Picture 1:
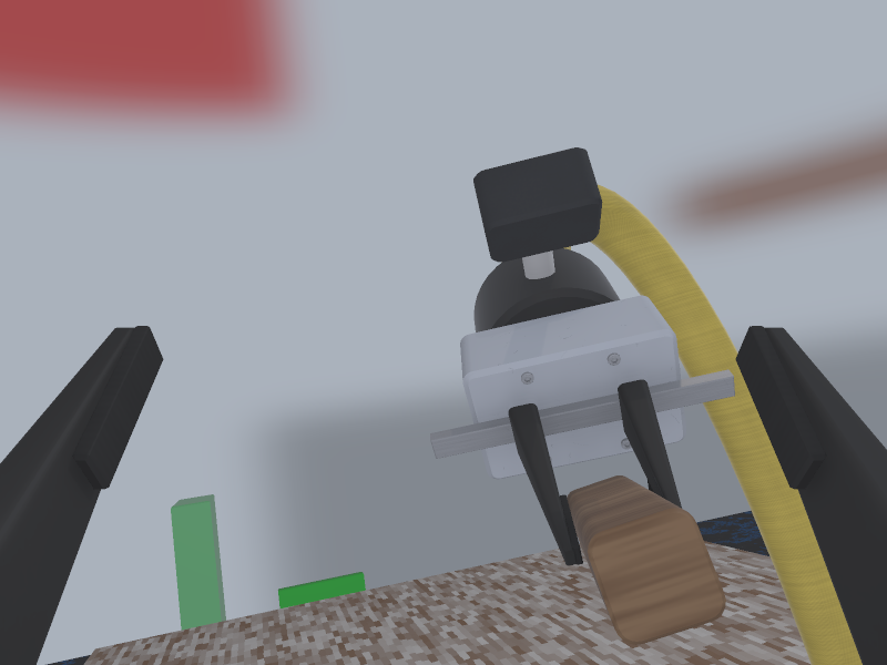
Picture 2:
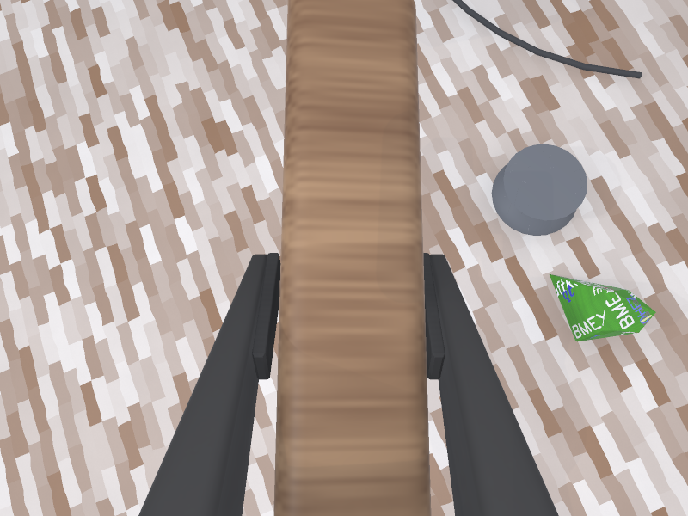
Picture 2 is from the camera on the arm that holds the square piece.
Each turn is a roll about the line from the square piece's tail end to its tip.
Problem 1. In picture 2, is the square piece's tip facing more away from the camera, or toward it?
Away
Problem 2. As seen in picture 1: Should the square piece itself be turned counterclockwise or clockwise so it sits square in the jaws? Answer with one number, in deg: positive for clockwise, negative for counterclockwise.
7
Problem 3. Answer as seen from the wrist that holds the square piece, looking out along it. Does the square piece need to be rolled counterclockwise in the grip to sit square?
Yes
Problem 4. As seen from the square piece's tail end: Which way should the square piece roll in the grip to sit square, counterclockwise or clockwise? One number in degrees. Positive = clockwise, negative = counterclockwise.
-7
